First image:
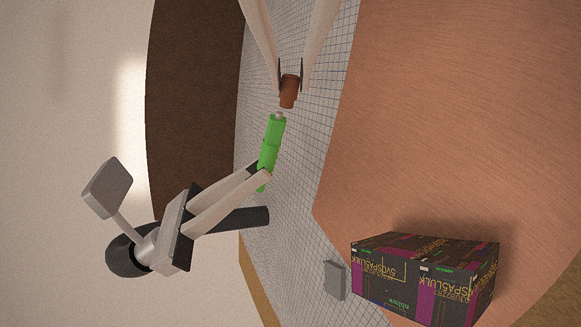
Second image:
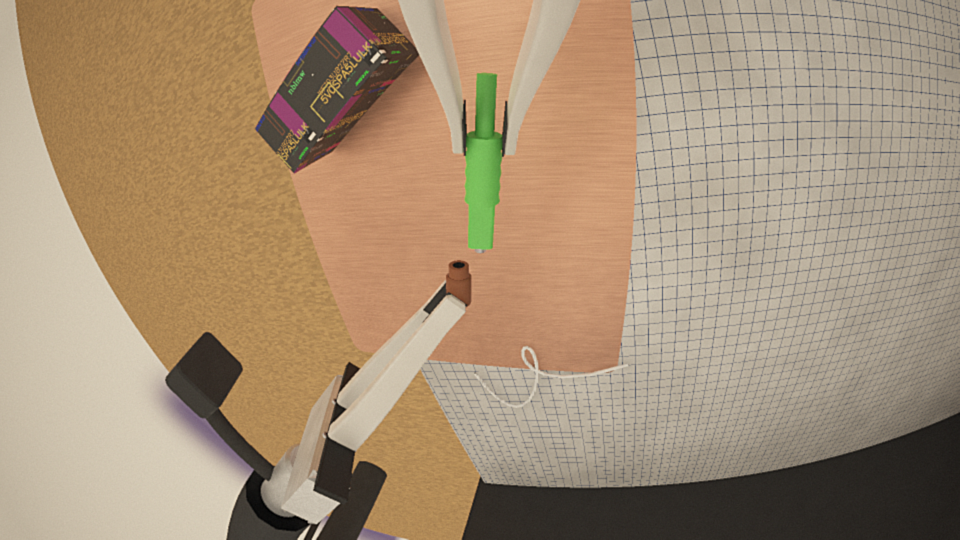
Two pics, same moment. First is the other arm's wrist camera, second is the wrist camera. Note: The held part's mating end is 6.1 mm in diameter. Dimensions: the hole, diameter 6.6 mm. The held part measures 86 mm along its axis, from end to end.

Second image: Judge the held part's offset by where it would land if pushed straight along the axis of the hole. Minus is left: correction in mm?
-10.9 mm
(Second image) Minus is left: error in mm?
10.9 mm
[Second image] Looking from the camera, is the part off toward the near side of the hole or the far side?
Near side
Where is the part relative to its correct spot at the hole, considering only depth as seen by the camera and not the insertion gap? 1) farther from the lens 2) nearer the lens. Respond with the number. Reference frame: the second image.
2
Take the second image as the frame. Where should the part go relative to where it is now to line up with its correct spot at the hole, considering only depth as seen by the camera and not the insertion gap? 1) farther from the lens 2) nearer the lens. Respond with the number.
1
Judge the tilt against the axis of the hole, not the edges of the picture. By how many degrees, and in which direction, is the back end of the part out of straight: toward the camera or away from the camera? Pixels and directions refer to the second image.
5.6°, toward the camera
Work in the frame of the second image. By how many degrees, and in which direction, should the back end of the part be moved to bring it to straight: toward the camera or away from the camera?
5.6°, away from the camera
